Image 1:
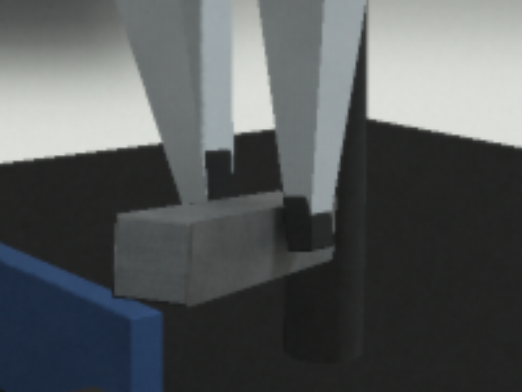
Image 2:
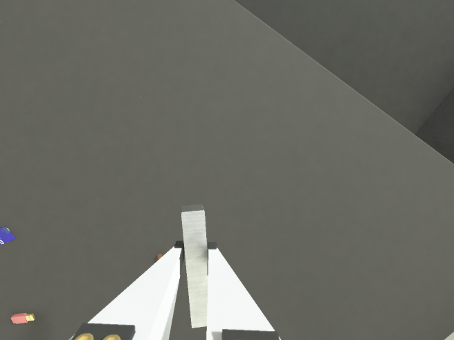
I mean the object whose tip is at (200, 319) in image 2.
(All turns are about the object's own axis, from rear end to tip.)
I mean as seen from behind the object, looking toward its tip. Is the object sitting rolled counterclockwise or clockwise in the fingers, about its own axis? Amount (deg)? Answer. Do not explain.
Counterclockwise, 8.5°
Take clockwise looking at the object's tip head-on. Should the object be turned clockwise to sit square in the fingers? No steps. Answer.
No
